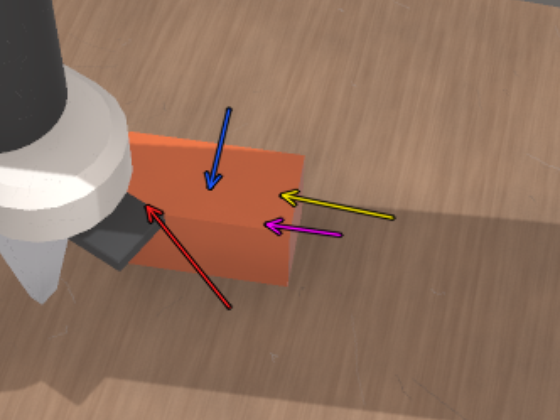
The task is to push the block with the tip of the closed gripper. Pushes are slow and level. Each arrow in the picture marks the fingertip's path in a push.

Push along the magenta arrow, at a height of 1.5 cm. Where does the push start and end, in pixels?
From [340, 235] to [267, 224]

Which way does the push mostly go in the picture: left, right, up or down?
left

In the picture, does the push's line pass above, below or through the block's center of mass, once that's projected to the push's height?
Through it

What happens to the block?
It slides along with almost no turn.
